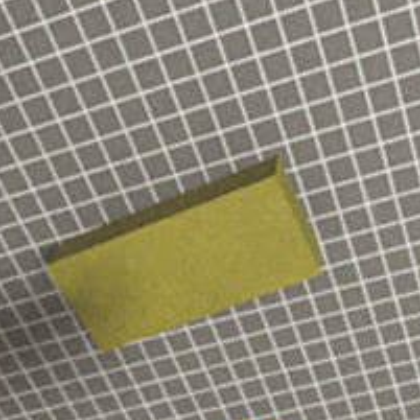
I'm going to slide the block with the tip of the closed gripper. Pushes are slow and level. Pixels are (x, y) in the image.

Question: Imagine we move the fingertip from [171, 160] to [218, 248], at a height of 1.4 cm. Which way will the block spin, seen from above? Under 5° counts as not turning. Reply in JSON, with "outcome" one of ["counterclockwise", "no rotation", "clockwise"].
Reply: {"outcome": "clockwise"}
